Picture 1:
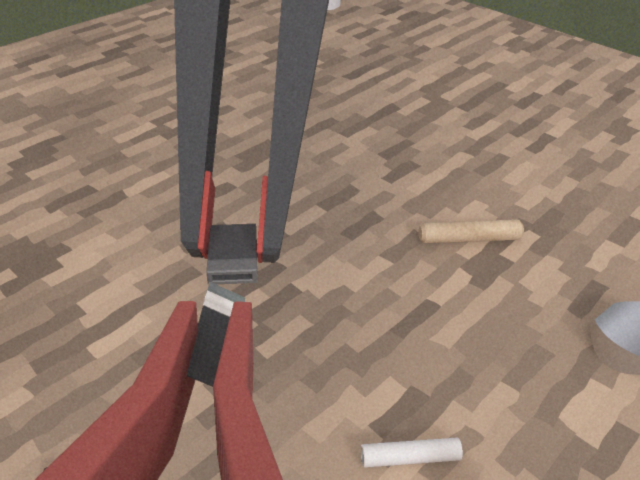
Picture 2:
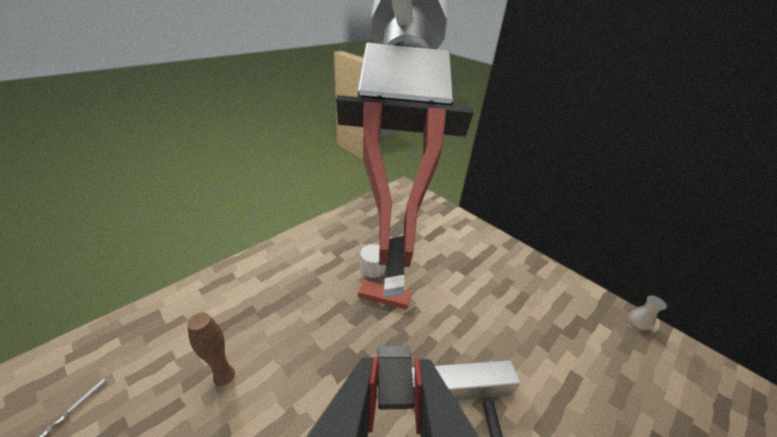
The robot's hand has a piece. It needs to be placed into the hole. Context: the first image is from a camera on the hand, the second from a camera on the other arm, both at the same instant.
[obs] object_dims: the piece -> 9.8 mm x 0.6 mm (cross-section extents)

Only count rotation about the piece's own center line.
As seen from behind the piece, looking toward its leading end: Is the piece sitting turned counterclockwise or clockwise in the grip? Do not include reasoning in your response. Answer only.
clockwise
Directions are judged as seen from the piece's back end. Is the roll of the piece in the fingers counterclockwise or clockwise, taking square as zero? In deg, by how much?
clockwise, 29°
